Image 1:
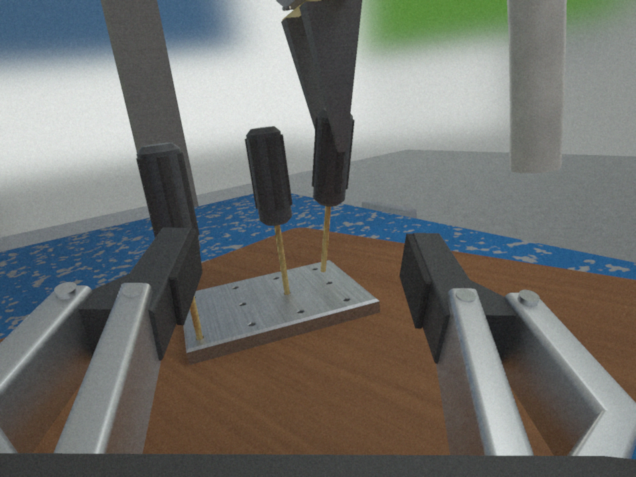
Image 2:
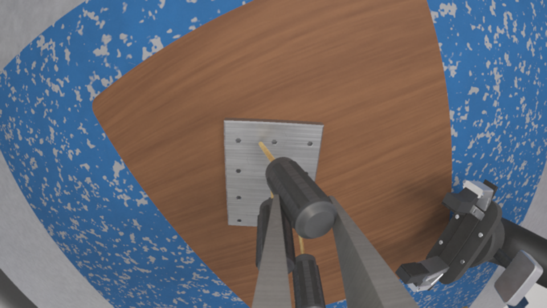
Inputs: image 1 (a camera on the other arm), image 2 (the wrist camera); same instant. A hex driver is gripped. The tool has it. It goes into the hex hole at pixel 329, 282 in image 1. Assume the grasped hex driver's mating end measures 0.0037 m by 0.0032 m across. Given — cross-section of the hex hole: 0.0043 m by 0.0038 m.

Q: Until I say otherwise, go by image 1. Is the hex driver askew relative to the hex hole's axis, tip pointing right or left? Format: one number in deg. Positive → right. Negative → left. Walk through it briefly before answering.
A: Tip at (323, 271)
50 mm back along its center line: (328, 202)
If it were straight, that would be at (314, 198)
The difference has a component of 13.4 px right
At about 1.61 px/mm, that's 13.4 / 1.61 = 8.3 mm
Its rear end leans asin(8.3 / 50) = 10° that way, so its tip points left
Final answer: -10
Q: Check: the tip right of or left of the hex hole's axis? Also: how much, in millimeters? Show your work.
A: Tip at (323, 271), hex hole at (329, 282)
Gap along the axis ≈ 4.3 mm
Pushed straight in, it lands at (323, 277)
Its miss has a component of 4.6 px left
Scale that way ≈ 1.52 px/mm
Offset = 4.6 / 1.52 = 3.0 mm
Final answer: 3.0 mm left
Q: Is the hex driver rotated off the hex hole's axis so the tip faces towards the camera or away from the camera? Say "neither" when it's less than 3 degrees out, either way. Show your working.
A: If it were straight, the hex driver would be seen about 69° from end-on
It's seen about 57° from end-on
Its rear end leans 69 - 57 = 12° towards the camera, so its tip points away from the camera
Final answer: away
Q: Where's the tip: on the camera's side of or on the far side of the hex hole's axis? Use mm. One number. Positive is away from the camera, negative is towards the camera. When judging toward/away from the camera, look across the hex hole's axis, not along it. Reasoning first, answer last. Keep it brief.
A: Image 1: tip at (323, 271), hex hole at (329, 282)
Image 2: tip at (260, 143), hex hole at (274, 142)
Let g be the gap along the axis, d the offset away from image 1's camera, and s the offset to the right in image 1
s ≈ -3.0 mm
In image 1 it looks 8.1 mm out along the axis: 0.92 g + 0.39 d = 8.1
In image 2 it looks -11.0 mm across the axis (right is positive): -0.91 d + 0.42 s = -11.0
Solving: g = 4.3 mm, d = 10.7 mm
Final answer: 10.7
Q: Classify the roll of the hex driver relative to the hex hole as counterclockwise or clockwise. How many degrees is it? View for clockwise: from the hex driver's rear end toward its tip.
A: Can't tell exactly from this view: somewhere between 14 degrees clockwise and 38 degrees counterclockwise. I'd look again from closer, or from another side.
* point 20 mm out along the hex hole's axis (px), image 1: (325, 253)
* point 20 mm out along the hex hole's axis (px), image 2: (275, 153)
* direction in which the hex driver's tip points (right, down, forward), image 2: [-0.26, -0.37, 0.89]
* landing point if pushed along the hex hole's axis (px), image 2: (260, 141)
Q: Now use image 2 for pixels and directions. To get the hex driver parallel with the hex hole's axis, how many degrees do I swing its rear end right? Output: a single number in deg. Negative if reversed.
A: -15
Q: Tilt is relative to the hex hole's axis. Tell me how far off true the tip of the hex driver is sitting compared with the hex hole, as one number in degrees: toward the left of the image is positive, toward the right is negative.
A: 15°
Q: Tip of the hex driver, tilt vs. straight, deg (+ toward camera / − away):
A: -5°
